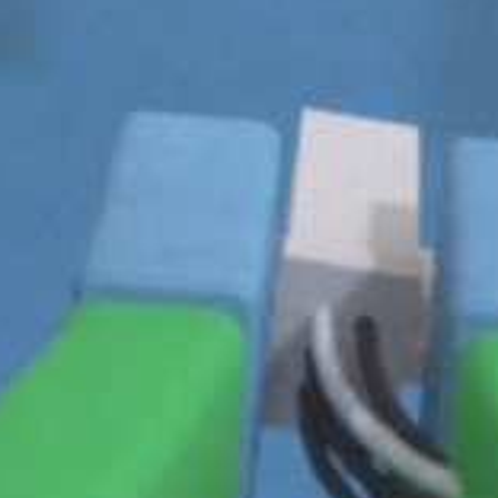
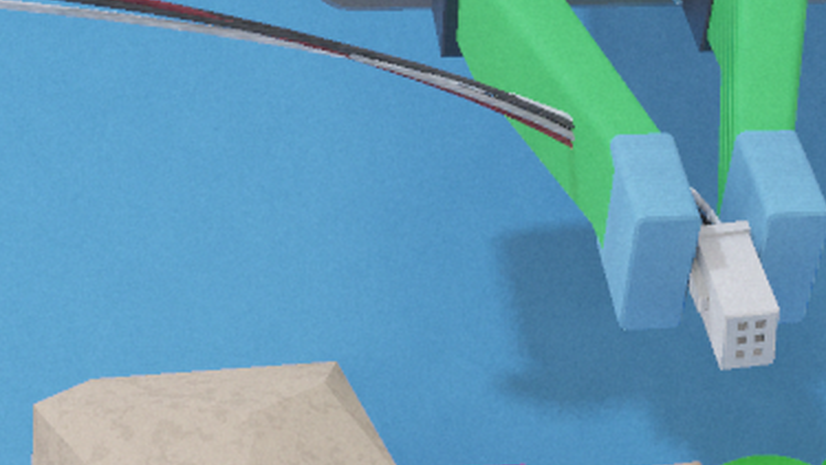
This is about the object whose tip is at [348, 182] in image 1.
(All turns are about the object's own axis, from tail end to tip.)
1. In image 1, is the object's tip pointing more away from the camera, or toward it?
away
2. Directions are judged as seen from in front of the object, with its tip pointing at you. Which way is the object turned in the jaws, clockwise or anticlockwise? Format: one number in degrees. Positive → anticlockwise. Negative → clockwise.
5.6
